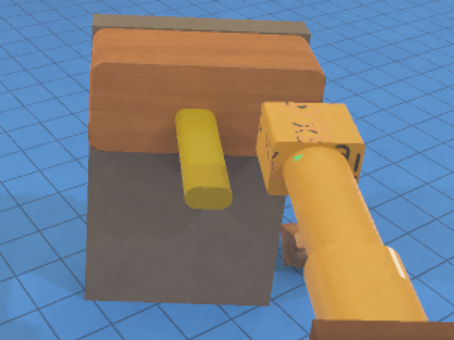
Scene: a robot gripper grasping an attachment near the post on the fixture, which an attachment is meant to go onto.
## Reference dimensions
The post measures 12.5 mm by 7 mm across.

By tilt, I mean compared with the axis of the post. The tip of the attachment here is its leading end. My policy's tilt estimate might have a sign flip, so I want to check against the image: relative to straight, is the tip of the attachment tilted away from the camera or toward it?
The tip is tilted toward the camera.
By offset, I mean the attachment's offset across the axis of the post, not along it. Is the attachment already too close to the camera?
Yes
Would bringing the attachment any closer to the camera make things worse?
Yes
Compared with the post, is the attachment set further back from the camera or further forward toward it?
Further forward
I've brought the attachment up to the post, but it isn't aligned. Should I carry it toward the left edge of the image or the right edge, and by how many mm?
The left edge, 27 mm
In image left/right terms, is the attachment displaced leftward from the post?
No
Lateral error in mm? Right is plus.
27 mm
